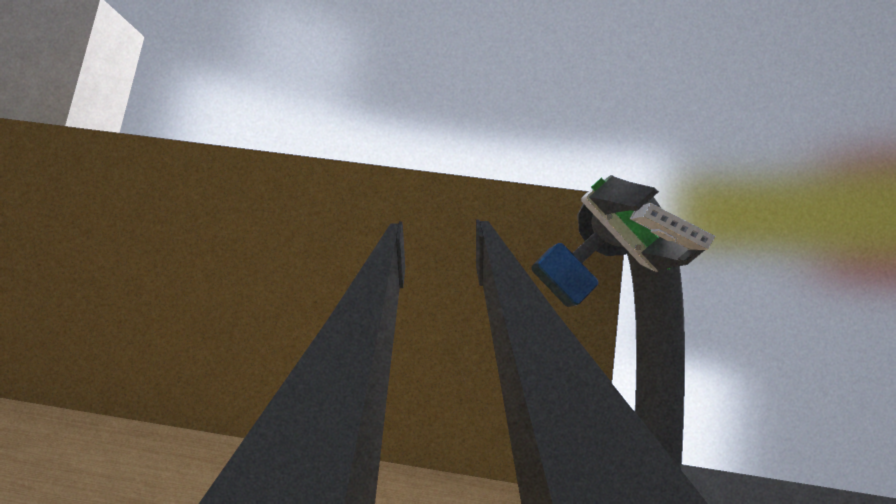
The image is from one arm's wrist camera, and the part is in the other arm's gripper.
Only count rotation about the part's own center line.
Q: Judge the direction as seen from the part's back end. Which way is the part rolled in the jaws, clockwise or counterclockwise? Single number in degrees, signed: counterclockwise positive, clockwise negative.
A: -19.3
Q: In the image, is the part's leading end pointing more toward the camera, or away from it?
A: Toward
